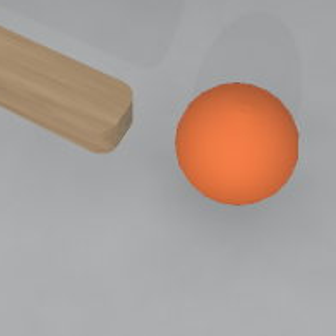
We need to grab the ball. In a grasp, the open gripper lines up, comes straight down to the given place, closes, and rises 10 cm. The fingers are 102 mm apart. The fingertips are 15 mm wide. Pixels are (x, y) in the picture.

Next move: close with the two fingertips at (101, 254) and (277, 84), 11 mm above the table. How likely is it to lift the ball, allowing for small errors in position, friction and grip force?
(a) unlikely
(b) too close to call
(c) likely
c
